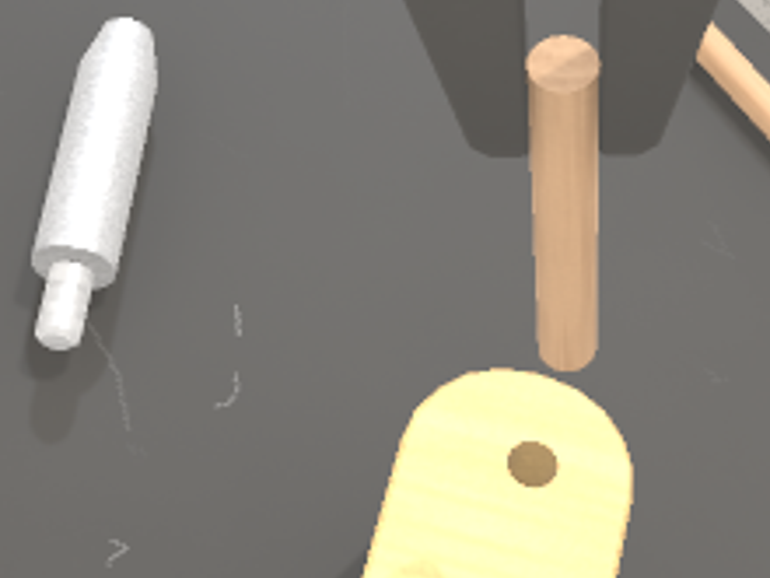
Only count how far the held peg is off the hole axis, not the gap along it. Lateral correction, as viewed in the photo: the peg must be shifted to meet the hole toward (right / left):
Right
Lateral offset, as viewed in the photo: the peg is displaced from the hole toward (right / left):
Left
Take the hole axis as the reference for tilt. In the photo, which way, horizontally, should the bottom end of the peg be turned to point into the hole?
Left
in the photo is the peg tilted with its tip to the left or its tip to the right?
right
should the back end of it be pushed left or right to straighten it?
right
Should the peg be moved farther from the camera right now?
Yes
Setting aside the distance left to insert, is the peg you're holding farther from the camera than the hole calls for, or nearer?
Nearer
